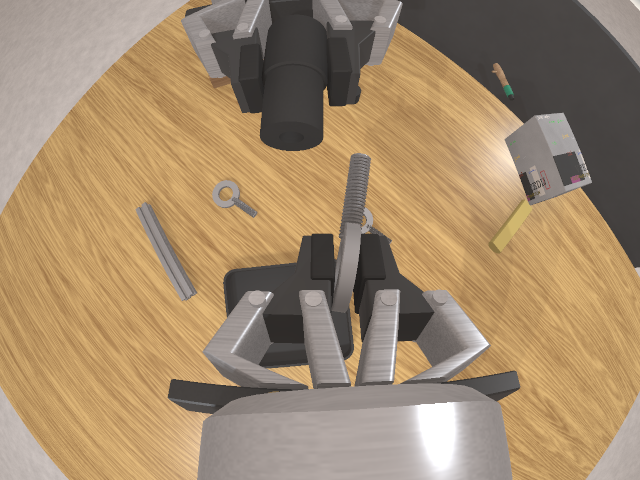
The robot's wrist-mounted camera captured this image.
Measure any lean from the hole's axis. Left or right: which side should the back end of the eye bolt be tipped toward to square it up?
Right

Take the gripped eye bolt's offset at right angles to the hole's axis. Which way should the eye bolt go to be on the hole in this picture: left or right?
left

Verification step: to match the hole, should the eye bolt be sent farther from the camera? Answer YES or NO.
NO

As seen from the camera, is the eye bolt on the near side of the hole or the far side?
far
